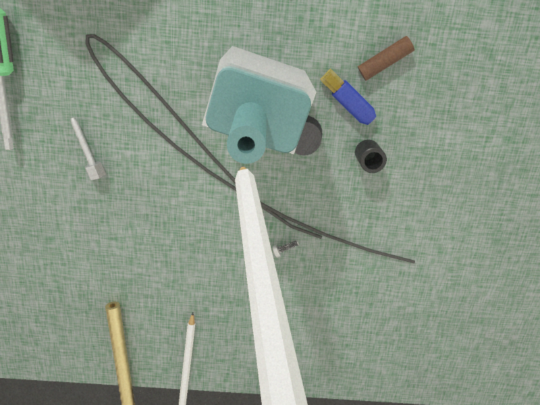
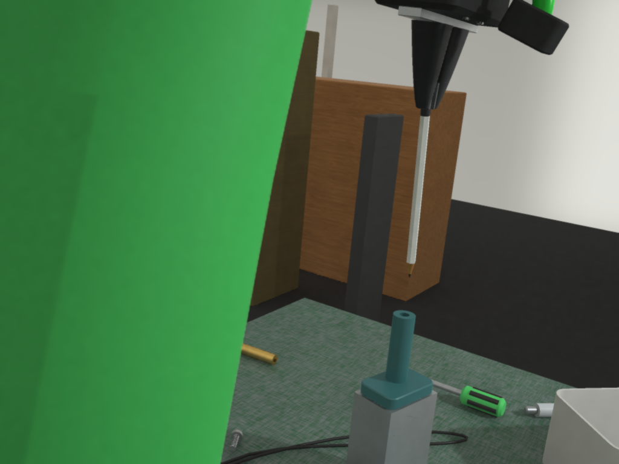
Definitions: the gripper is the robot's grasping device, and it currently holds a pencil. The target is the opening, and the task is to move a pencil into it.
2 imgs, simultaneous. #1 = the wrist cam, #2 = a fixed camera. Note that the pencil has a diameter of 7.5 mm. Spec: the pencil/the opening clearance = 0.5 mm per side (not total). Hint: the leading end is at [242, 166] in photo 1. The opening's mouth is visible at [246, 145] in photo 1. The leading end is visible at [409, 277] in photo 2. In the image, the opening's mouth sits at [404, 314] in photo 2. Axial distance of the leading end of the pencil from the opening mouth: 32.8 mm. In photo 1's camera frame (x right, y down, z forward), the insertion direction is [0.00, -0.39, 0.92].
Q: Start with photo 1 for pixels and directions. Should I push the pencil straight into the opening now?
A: No. Swing the pencil's tail end 6° left, pivoting on its leading end. Then guide it straight in.
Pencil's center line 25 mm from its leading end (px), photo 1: [246, 188]
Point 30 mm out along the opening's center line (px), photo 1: [242, 164]
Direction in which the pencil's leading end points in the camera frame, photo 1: [-0.11, -0.38, 0.92]
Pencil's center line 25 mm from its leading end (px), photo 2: [412, 249]
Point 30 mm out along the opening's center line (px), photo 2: [409, 280]
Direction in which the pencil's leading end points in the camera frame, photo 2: [-0.03, 0.94, 0.35]
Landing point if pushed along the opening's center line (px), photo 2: [404, 314]
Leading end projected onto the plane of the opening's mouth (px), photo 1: [246, 145]
